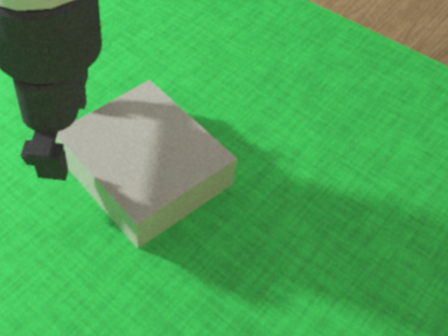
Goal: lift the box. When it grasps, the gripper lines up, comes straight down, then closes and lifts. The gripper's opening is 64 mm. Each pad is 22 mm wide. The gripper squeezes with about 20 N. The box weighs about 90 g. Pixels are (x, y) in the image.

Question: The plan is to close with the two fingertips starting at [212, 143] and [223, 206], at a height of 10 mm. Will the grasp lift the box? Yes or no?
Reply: No
